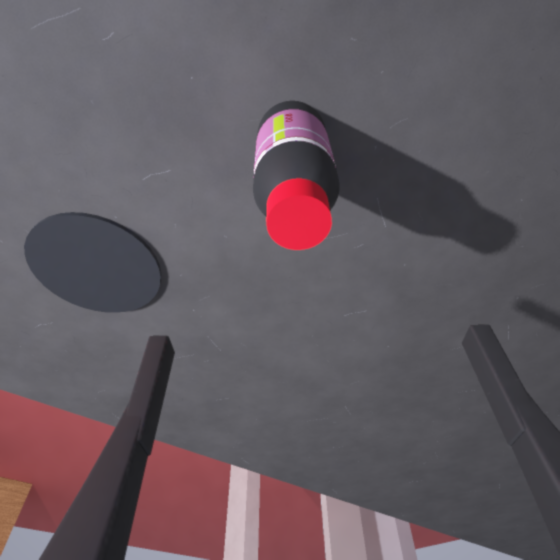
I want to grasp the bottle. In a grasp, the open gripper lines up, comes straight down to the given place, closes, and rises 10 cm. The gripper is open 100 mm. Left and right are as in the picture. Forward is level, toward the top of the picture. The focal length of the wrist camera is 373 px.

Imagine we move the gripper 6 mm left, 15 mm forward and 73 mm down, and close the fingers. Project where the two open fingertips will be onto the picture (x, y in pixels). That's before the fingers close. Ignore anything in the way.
(185, 196) and (403, 187)

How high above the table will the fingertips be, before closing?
75 mm

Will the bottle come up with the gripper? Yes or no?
Yes

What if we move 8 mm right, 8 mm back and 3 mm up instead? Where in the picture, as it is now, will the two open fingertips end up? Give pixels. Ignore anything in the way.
(199, 362) and (484, 353)

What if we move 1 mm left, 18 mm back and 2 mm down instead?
(179, 367) and (443, 359)
